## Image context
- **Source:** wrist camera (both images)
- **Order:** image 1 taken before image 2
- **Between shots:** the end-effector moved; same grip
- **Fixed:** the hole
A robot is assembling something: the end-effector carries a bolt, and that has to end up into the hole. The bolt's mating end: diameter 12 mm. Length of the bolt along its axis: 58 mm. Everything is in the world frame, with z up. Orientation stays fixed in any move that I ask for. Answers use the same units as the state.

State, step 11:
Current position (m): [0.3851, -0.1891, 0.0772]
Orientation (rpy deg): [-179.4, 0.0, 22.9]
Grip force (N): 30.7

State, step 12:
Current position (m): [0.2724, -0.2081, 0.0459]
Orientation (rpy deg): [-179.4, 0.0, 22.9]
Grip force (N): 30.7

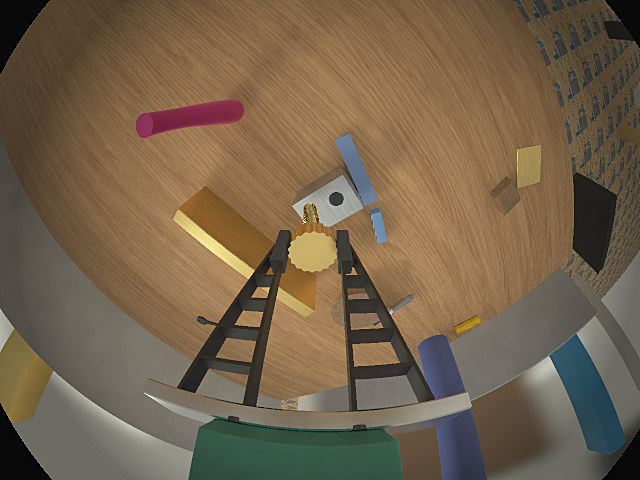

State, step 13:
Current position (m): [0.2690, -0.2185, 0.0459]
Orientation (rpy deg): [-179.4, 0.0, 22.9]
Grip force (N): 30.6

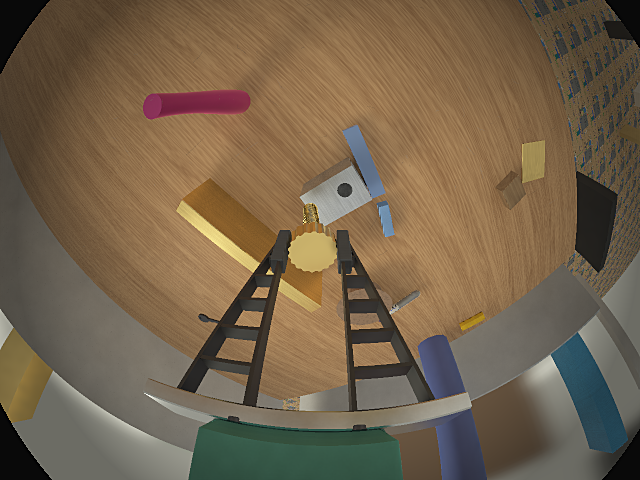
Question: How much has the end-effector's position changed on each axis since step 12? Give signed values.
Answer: [-0.0034, -0.0104, 0.0000]
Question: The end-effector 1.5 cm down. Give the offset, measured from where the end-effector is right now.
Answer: [0.0000, 0.0000, -0.0150]
